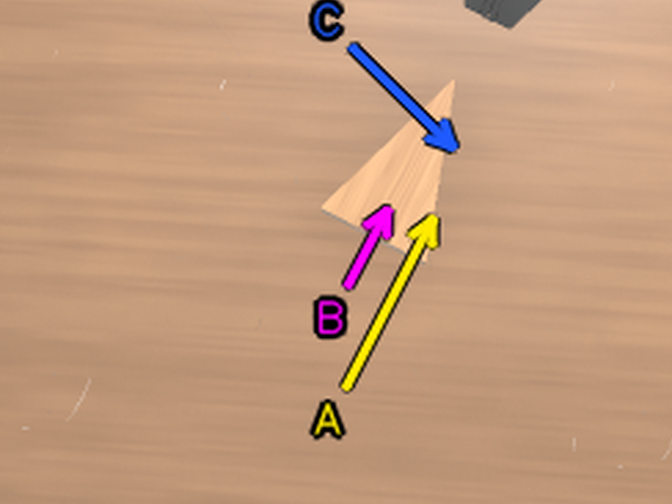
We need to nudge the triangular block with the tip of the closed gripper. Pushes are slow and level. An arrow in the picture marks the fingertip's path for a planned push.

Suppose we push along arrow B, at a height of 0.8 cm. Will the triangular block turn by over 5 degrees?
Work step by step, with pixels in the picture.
The push goes from (348, 285) to (387, 210).
In the picture, it goes mostly up.
The center of mass is at (400, 184).
The push's line passes through the center of mass.
Pushing up, through the center of mass, slides it with almost no turn.
Answer: No.
